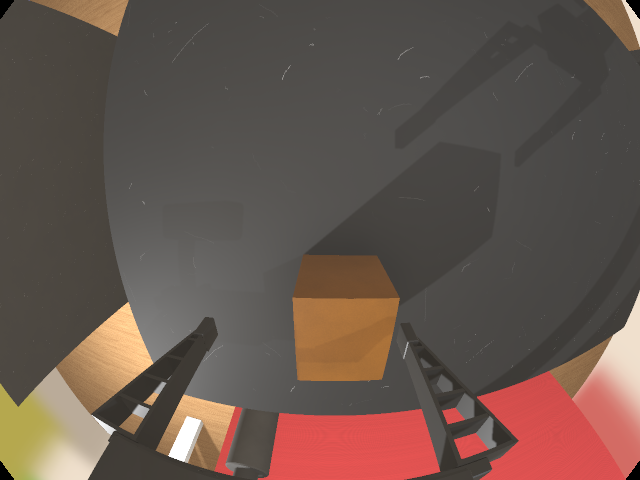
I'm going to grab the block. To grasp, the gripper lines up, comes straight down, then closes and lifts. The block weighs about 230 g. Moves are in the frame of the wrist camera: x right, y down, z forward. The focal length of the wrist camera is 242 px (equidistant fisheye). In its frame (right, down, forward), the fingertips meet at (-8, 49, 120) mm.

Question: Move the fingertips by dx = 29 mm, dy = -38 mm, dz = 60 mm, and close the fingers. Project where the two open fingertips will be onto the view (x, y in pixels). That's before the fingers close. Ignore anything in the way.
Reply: (281, 253) and (411, 254)

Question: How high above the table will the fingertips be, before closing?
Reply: 6 mm

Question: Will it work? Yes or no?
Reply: No

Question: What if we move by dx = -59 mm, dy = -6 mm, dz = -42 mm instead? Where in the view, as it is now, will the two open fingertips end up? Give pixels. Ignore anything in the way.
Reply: (91, 323) and (270, 363)

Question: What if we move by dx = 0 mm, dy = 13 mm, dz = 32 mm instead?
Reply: (236, 328) and (383, 332)

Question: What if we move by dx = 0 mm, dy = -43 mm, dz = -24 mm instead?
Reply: (189, 253) and (420, 256)

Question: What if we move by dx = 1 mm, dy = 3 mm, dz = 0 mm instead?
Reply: (218, 332) and (399, 337)

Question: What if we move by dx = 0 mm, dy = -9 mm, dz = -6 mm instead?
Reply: (210, 315) and (402, 320)

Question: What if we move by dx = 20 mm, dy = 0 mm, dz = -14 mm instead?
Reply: (242, 339) and (441, 337)

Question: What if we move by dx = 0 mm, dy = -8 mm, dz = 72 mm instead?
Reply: (250, 288) and (371, 291)

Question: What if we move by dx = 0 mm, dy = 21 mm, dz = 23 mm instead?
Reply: (233, 344) and (384, 349)
